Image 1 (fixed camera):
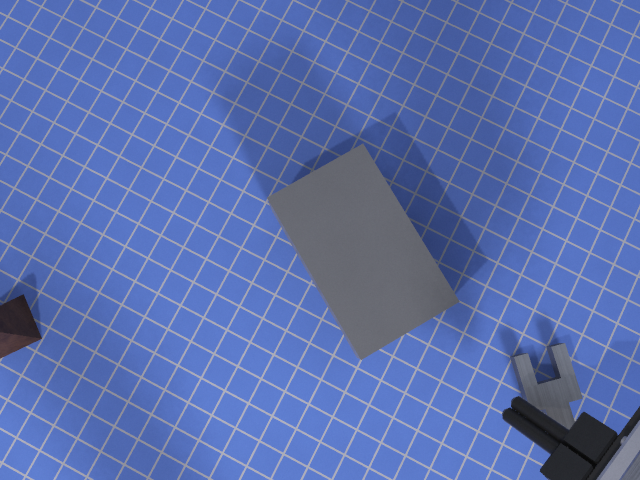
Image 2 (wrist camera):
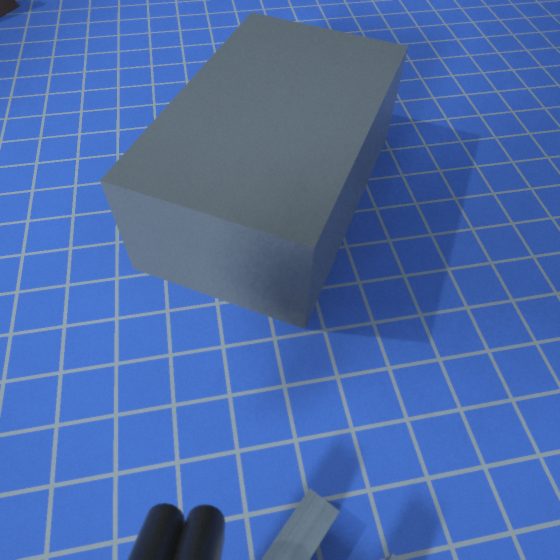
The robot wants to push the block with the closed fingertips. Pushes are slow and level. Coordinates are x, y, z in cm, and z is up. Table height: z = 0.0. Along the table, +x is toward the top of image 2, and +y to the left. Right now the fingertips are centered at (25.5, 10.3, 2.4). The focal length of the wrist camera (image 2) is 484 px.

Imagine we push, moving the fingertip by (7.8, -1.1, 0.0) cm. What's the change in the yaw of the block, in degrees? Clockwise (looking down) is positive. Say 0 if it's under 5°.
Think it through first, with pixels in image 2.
The push goes from (187, 522) to (252, 236).
In image 2, it goes mostly up.
The center of mass is at (275, 153). Projected to the push's height, it's at (275, 145).
The push's line passes through the center of mass.
Pushing up, through the center of mass, slides it with almost no turn.
Answer: 0
